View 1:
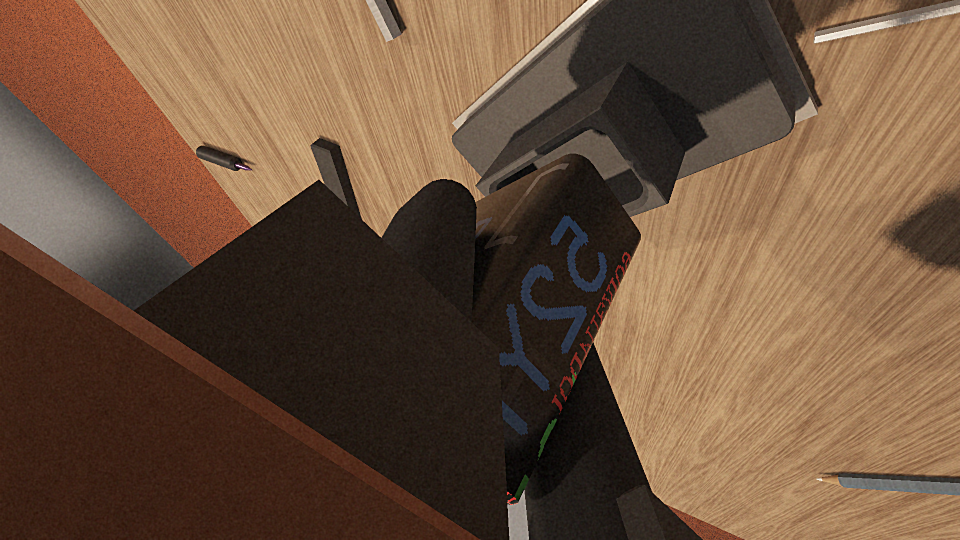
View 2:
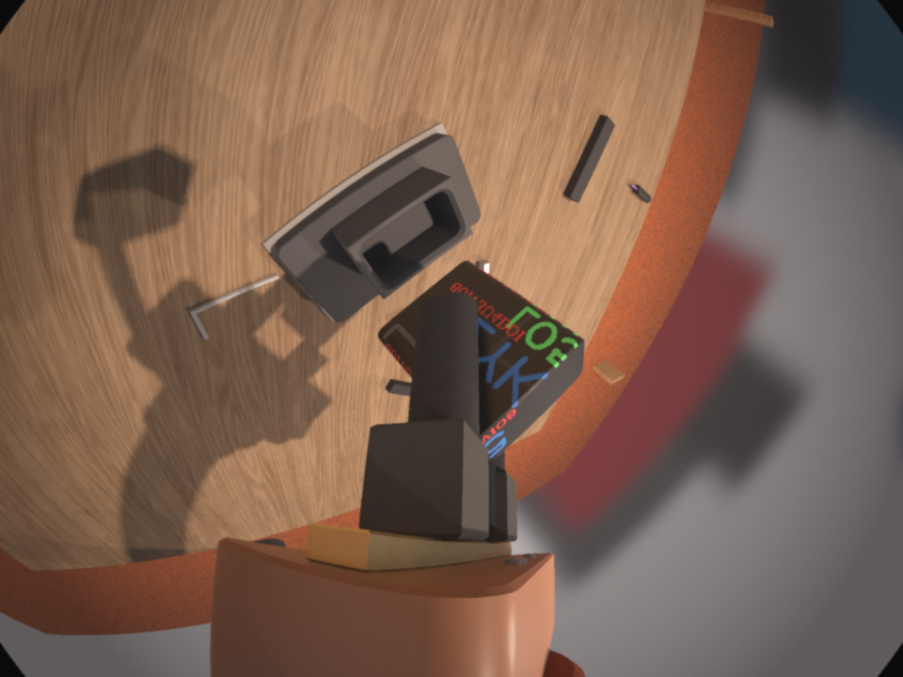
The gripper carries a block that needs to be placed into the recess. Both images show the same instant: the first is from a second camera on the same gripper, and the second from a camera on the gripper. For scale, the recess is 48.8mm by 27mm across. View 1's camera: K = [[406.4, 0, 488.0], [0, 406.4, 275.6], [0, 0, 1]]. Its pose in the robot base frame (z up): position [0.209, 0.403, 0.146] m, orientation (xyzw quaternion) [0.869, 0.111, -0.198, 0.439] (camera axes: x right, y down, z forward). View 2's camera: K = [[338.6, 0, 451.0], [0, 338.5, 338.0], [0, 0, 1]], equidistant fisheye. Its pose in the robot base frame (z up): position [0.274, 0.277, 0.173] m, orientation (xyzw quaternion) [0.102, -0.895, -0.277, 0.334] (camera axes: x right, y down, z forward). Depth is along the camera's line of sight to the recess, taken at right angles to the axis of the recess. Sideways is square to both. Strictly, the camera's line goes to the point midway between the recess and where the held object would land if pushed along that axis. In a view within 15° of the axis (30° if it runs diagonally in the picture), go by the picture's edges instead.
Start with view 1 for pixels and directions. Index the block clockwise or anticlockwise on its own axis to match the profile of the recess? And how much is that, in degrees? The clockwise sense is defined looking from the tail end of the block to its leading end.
1° anticlockwise
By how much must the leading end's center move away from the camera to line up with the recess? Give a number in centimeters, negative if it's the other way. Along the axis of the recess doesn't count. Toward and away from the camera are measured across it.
+1.96
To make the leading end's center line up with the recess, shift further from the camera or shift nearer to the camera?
further
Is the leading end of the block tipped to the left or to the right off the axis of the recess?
right
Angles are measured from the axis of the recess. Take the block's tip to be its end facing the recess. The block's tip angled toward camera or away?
toward
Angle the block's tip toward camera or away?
away
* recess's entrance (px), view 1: [560, 194]
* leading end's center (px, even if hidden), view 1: [537, 225]
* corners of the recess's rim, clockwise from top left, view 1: [488, 190], [596, 127], [648, 198], [534, 241]
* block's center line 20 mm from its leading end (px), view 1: [497, 283]
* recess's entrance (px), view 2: [415, 239]
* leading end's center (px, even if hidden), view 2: [433, 312]
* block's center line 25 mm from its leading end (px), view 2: [471, 347]
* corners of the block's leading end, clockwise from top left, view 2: [375, 332], [467, 257], [481, 296], [401, 363]
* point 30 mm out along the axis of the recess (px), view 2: [450, 265]
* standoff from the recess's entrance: 3.45 cm
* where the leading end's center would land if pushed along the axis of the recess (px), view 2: [396, 275]
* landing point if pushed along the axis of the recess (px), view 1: [581, 148]
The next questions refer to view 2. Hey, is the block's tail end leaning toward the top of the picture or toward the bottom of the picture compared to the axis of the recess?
up
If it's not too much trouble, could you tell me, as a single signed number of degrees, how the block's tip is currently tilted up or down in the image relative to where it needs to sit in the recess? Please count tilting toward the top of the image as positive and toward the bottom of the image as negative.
-2°
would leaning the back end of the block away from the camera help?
no
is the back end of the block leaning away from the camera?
yes
